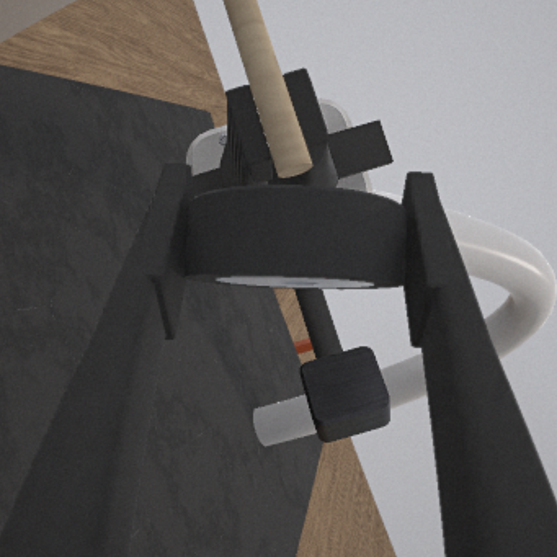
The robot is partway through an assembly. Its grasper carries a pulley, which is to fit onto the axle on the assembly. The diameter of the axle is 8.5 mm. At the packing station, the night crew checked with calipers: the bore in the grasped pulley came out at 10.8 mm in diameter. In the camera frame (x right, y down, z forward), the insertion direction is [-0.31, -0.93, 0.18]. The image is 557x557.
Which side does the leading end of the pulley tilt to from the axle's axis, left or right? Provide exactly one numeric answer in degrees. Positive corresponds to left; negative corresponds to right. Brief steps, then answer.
Leading end at (297, 208)
10 mm back along its center line: (295, 252)
If it were straight, that would be at (311, 250)
The difference has a component of 15.1 px left
At about 4.53 px/mm, that's 15.1 / 4.53 = 3.3 mm
Its back end leans asin(3.3 / 10) = 19° that way, so its leading end points right
So: -19
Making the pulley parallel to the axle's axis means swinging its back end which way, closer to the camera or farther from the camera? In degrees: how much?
0°
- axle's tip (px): (295, 170)
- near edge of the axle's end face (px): (294, 165)
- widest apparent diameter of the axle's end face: 36 px
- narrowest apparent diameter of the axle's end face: 10 px
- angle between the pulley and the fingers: 38°
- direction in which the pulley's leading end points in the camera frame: [0.03, -0.99, 0.17]
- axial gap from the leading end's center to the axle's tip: 9.6 mm
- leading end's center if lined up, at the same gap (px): (307, 208)
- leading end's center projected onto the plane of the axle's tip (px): (284, 168)
